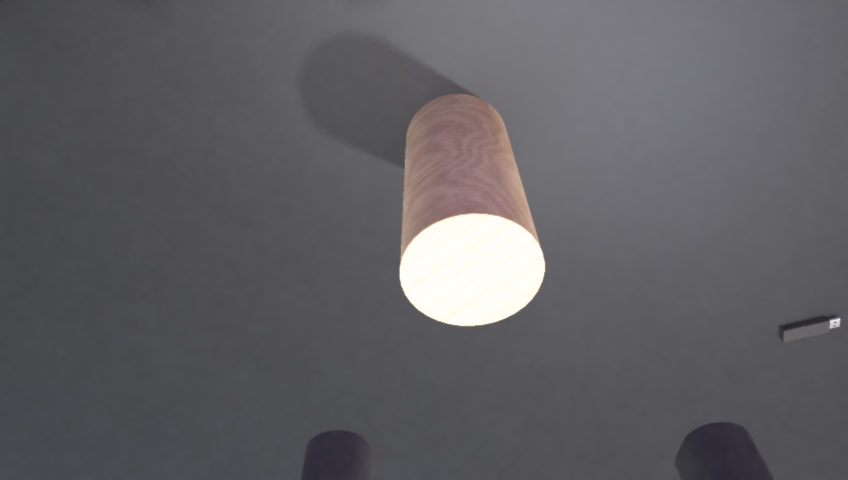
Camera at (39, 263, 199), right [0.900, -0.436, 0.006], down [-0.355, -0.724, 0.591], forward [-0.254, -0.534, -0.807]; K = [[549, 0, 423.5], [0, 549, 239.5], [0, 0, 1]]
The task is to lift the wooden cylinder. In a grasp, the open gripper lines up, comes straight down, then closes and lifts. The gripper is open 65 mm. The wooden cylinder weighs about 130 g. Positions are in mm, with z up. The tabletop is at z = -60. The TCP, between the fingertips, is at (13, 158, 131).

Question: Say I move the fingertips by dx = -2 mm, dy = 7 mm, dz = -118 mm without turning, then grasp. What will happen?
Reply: It slips out as the fingers close.

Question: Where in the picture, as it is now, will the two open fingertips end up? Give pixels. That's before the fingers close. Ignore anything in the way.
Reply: (382, 167) and (552, 162)

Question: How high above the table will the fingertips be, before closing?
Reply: 73 mm
